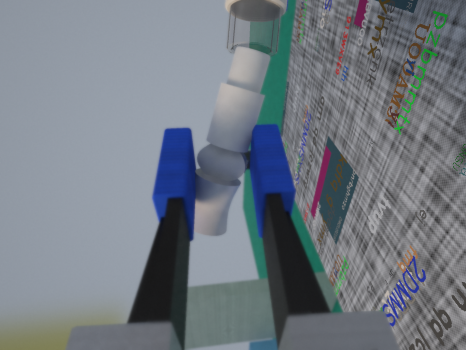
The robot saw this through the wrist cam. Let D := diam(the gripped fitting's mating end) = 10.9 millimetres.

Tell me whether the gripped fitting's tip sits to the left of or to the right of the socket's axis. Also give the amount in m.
0.0006 m right
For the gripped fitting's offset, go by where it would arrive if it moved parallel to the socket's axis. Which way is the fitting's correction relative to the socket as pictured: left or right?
Left
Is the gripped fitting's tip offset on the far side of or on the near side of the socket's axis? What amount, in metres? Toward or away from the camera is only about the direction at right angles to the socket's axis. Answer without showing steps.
0.0047 m to the near side
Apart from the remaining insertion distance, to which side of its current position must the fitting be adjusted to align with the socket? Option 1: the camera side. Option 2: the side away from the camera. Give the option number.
2
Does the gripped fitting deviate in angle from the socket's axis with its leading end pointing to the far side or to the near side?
Near side
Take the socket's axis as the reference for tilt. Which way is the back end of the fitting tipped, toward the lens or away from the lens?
Away from the lens
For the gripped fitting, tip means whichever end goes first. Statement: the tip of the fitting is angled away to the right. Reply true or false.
true
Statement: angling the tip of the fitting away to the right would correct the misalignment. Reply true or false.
false
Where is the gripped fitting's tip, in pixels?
(253, 51)
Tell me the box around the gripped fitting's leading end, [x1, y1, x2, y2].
[237, 46, 269, 57]
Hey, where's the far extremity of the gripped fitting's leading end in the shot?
(253, 54)
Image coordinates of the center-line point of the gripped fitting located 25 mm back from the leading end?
(231, 131)
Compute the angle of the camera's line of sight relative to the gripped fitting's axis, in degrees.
83.1
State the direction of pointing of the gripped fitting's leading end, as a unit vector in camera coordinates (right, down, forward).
[0.27, -0.93, -0.26]
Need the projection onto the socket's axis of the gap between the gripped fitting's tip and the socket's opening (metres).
0.0014
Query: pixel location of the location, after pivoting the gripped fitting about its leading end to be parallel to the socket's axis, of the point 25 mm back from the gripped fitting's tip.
(246, 134)
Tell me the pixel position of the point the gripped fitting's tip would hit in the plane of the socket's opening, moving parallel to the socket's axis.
(254, 46)
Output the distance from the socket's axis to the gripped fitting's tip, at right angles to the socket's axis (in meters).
0.0048
